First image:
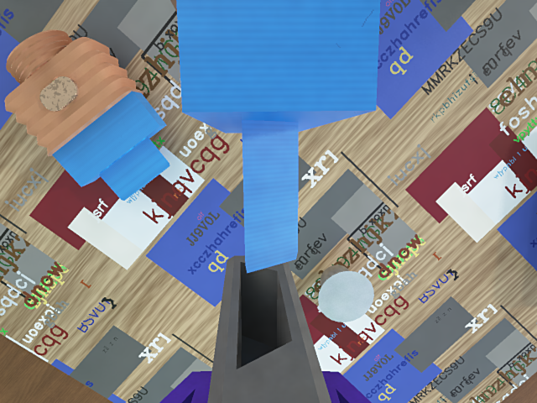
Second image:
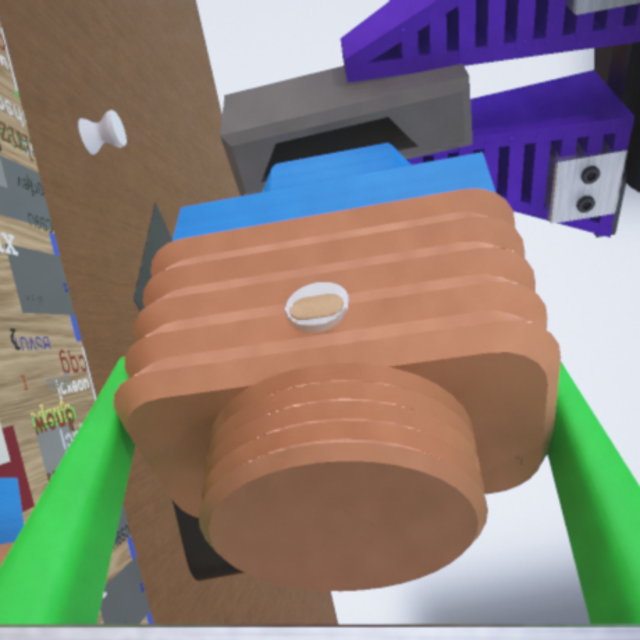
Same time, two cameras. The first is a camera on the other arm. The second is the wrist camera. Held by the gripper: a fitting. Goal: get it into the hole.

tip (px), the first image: (267, 238)
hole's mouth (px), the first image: (261, 299)
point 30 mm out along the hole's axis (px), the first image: (260, 134)
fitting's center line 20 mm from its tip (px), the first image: (266, 124)
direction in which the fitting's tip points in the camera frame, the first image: [0.01, 0.99, 0.17]
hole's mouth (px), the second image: (335, 147)
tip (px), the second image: (334, 169)
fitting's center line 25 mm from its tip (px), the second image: (335, 239)
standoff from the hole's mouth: 11.7 mm
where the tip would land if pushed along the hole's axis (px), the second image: (330, 143)
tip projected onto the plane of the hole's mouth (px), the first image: (267, 297)
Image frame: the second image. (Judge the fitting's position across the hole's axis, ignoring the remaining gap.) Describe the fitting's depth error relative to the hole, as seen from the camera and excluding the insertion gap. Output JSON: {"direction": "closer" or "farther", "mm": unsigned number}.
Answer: {"direction": "closer", "mm": 1.2}
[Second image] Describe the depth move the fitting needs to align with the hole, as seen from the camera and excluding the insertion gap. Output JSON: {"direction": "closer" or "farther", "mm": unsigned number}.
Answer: {"direction": "farther", "mm": 1.2}
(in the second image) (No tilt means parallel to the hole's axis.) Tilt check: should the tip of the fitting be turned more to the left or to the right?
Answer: left
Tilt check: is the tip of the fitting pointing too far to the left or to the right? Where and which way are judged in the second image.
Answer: right
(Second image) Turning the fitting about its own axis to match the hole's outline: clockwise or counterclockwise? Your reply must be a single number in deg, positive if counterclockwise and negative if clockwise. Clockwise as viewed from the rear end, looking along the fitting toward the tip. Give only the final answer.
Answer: 1
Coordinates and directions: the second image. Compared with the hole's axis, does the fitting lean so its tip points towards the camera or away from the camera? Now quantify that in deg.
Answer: towards, 1°
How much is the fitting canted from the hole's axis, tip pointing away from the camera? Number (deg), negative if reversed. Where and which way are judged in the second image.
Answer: -1
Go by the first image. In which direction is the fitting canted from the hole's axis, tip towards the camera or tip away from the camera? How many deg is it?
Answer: towards, 3°
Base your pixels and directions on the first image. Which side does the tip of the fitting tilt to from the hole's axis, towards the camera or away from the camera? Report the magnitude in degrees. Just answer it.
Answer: towards, 3°
